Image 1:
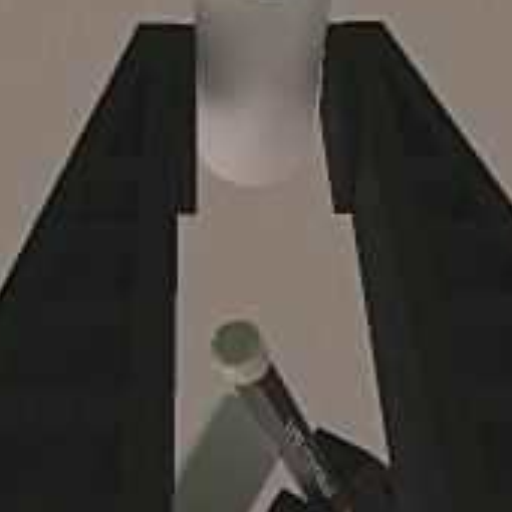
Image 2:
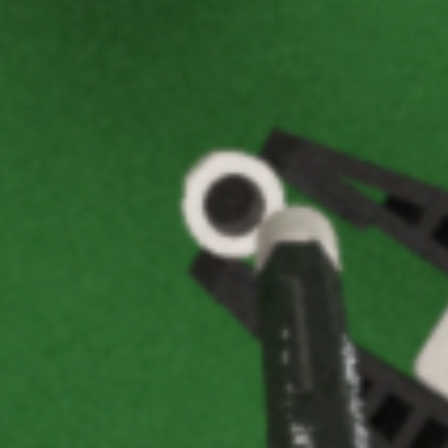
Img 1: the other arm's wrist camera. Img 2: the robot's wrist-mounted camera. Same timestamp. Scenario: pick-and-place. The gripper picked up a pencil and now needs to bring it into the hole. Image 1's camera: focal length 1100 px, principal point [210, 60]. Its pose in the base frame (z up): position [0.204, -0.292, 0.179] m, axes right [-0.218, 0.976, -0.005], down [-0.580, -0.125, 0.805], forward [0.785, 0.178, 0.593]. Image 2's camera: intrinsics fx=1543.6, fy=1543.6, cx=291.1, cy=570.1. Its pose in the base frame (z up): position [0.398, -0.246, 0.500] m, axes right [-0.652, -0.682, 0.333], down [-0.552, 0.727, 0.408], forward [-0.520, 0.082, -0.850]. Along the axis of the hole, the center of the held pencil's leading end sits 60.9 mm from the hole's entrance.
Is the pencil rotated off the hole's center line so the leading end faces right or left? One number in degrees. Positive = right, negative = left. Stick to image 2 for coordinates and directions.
1
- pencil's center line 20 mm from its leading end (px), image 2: [303, 323]
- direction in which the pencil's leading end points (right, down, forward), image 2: [-0.05, -0.61, 0.79]
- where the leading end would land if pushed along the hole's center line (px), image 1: [243, 166]
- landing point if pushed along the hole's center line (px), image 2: [264, 214]
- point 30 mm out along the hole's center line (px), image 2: [242, 215]
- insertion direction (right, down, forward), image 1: [0.00, -0.58, -0.81]
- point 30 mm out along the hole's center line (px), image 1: [245, 237]
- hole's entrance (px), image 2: [234, 205]

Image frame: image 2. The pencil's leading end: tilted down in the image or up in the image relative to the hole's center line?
up

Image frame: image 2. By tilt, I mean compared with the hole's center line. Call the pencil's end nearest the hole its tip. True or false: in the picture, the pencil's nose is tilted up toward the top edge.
True
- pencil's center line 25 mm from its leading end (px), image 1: [273, 407]
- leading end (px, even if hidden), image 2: [294, 239]
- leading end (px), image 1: [233, 339]
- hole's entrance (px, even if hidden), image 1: [252, 136]

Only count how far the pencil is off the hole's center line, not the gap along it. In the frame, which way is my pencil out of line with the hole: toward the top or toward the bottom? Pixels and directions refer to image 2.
bottom

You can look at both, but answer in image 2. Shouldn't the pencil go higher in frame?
Yes
